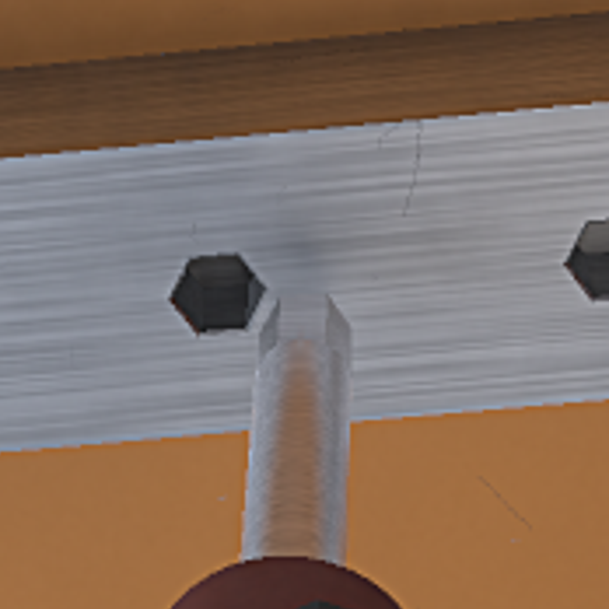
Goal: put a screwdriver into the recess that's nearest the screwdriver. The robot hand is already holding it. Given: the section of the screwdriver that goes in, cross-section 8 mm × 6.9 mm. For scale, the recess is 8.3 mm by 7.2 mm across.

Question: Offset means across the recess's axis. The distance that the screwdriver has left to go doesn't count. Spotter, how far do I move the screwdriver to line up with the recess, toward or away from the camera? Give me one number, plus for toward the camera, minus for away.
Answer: -1 mm
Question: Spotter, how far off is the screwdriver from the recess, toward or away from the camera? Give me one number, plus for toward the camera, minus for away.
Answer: +1 mm
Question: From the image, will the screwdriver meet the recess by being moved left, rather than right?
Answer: Yes
